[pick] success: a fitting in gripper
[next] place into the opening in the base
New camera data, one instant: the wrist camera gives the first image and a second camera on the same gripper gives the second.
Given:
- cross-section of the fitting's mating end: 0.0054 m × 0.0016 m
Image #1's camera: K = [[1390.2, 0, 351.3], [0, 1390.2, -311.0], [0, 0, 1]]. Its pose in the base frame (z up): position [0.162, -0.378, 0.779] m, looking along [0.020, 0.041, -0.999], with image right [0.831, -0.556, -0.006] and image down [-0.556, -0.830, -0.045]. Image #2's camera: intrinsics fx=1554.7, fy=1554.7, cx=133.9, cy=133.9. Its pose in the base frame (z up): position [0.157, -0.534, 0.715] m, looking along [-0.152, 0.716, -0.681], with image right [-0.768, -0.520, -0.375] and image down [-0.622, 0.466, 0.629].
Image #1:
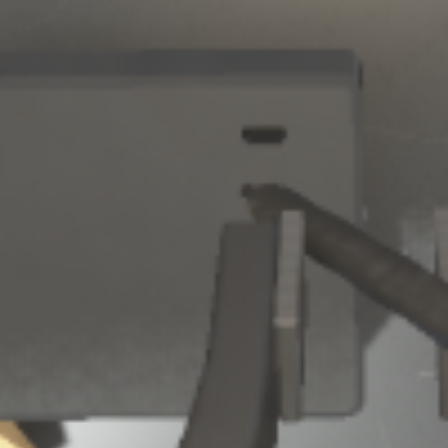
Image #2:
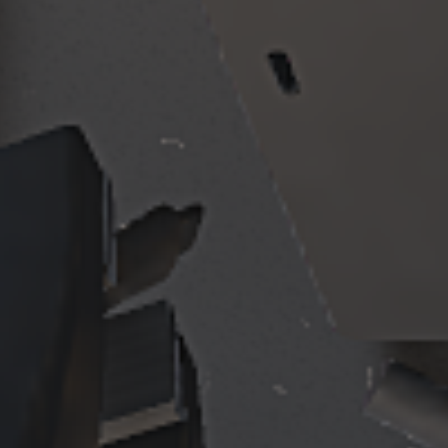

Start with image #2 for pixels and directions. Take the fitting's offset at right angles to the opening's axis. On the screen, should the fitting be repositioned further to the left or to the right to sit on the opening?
It should be repositioned further to the right.

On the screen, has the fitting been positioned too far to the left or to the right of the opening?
It has been positioned too far to the left.

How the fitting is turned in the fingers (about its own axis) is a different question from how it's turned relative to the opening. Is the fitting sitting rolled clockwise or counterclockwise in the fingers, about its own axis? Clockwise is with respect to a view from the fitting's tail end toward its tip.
Clockwise

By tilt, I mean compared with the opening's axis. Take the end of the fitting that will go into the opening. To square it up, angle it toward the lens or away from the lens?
Toward the lens

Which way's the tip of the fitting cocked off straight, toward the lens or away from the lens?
Away

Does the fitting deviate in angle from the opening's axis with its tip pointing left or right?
Right

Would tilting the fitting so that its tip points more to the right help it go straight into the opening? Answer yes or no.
no

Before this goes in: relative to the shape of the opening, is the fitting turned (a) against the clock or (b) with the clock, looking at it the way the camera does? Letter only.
b

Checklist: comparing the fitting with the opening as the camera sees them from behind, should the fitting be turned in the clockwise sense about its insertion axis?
No

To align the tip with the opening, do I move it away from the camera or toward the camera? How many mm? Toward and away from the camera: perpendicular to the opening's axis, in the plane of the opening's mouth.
0.8 mm away

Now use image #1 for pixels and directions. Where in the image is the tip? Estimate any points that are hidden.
[259, 196]

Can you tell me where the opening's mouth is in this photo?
[264, 135]

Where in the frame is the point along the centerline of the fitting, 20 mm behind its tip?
[326, 237]

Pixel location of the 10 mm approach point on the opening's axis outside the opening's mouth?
[259, 155]

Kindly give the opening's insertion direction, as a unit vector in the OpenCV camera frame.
[0.01, 0.05, 1.00]

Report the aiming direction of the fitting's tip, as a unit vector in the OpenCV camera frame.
[-0.42, 0.10, 0.90]

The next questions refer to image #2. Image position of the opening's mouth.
[283, 73]

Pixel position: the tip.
[193, 225]

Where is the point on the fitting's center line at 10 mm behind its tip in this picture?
[142, 253]

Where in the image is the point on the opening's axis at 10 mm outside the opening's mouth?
[256, 126]

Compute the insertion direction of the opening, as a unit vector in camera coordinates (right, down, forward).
[0.37, -0.63, 0.68]

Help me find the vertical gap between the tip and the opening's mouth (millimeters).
28.3

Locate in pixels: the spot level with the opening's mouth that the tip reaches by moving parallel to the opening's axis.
[277, 64]

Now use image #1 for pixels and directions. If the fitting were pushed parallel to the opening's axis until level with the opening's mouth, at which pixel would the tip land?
[273, 132]

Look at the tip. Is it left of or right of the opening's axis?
Right
